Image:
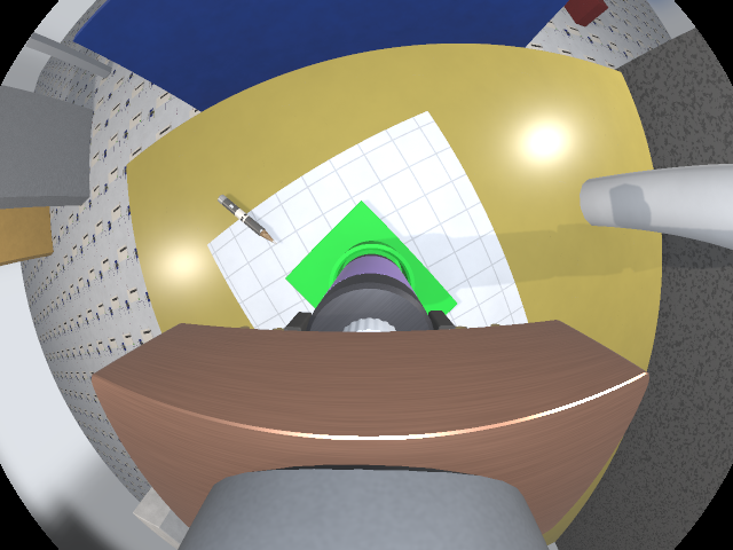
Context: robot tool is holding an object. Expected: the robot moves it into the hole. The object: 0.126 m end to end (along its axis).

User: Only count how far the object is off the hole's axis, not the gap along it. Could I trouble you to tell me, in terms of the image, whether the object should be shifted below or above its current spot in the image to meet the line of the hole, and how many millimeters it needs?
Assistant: Below, 2.8 mm
